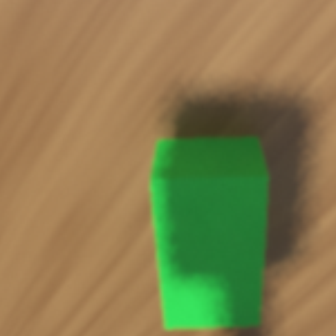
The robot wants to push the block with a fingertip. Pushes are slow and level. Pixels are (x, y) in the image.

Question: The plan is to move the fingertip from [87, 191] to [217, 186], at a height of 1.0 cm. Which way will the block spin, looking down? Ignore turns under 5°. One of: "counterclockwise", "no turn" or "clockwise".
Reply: clockwise
